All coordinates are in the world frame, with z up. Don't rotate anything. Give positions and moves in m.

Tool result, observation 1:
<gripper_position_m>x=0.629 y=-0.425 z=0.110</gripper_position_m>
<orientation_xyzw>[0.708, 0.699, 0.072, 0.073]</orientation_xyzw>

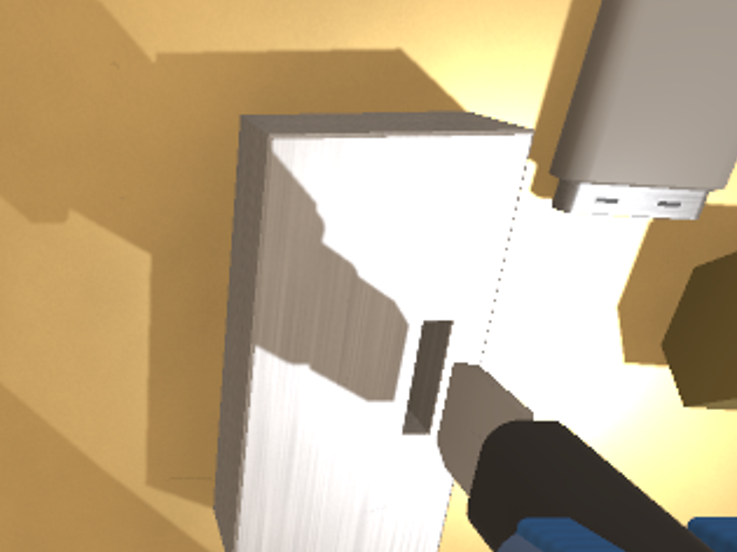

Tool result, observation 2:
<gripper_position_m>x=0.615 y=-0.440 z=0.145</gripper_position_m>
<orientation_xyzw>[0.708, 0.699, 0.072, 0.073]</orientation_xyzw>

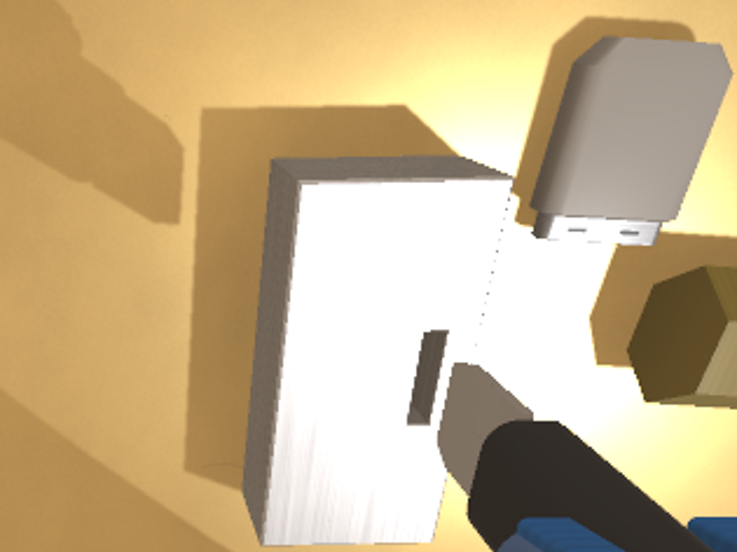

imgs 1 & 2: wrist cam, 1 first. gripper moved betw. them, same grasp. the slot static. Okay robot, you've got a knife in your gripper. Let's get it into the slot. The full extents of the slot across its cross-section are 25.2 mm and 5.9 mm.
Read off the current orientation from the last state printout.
[0.708, 0.699, 0.072, 0.073]

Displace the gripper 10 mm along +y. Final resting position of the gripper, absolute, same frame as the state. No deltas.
x=0.615 y=-0.430 z=0.145
